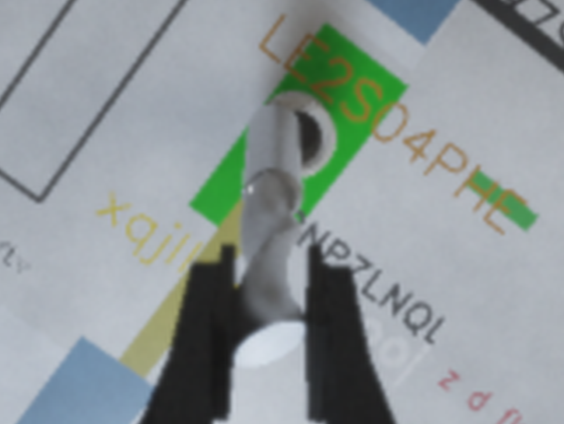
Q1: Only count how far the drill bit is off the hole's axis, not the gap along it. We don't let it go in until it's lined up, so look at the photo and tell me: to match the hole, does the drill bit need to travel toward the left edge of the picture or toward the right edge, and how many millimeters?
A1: Toward the right edge, 5.0 mm
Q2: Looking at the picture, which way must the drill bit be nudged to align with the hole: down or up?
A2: Down
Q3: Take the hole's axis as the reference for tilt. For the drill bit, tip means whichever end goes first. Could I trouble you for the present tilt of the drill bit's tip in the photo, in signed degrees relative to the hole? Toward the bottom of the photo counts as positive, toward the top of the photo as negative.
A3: -15°
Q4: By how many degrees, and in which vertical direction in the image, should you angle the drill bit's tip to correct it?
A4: 15° down
